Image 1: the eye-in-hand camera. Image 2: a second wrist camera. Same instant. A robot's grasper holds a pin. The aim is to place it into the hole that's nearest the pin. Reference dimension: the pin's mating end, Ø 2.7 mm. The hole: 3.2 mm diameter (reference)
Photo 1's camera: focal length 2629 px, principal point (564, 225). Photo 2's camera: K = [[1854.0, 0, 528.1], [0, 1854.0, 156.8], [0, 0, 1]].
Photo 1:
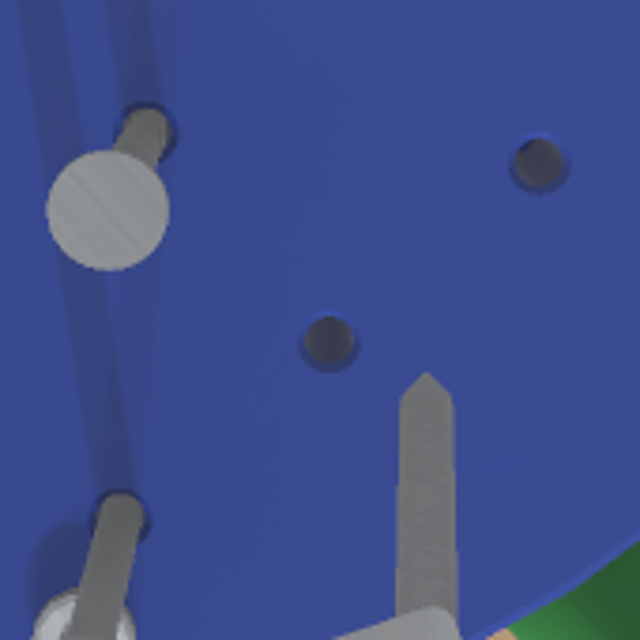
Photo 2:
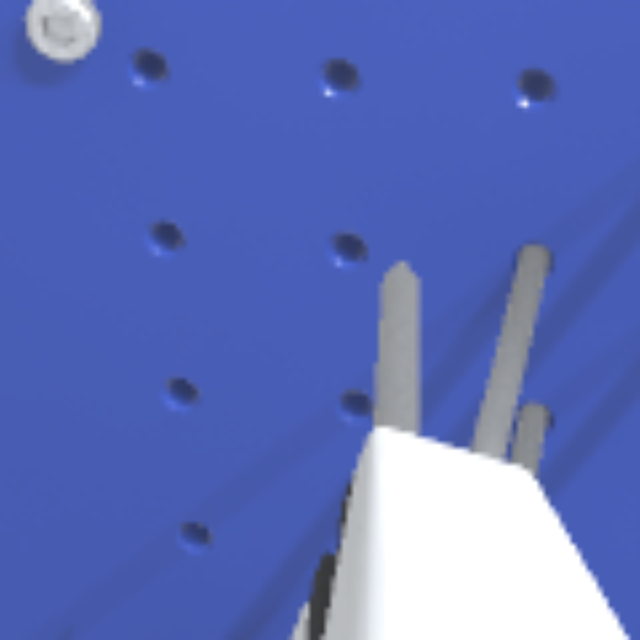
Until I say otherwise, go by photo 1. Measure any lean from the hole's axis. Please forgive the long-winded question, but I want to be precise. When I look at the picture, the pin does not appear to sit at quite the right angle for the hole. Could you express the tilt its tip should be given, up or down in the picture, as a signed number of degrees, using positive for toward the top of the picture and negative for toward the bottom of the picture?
-11.6°

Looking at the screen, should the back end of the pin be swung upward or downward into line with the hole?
upward

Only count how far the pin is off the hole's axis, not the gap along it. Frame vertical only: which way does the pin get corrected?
Toward the bottom

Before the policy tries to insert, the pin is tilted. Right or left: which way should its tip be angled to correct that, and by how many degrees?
Left, 3.1 degrees

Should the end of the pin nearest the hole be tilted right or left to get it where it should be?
left

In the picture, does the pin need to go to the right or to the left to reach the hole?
It needs to go to the left.
